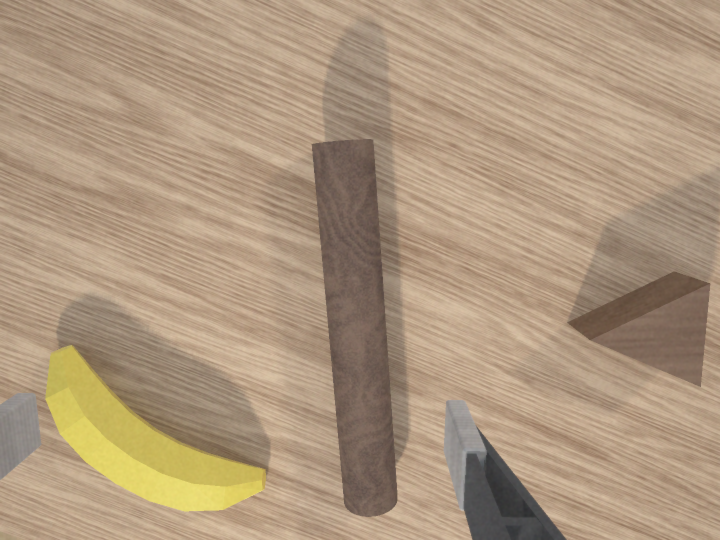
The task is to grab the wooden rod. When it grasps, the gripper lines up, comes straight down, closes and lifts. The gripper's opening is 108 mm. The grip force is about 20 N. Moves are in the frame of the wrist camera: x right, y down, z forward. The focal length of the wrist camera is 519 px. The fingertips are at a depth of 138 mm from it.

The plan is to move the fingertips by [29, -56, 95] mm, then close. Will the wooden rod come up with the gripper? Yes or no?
No

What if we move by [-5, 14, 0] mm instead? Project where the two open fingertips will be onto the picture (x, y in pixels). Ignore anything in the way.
[21, 472] and [426, 479]

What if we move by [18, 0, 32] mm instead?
[154, 391] and [483, 397]
